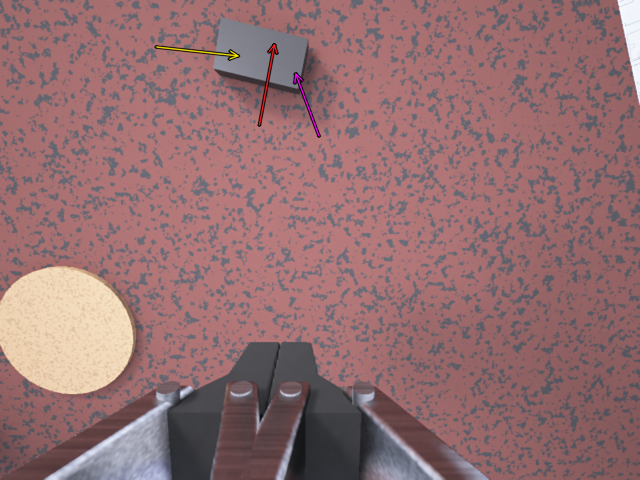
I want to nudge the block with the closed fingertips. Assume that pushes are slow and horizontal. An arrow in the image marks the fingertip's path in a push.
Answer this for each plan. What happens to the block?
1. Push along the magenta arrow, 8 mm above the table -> It slides, and turns counterclockwise by about 30° (seen from above).
